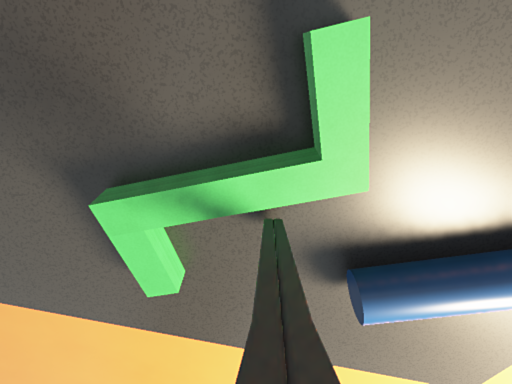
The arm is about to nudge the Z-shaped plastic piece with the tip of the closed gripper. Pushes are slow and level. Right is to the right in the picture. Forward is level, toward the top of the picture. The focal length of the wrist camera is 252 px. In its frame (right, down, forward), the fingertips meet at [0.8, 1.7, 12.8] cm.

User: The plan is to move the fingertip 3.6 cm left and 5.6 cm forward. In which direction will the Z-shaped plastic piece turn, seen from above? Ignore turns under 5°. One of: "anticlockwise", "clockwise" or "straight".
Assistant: anticlockwise
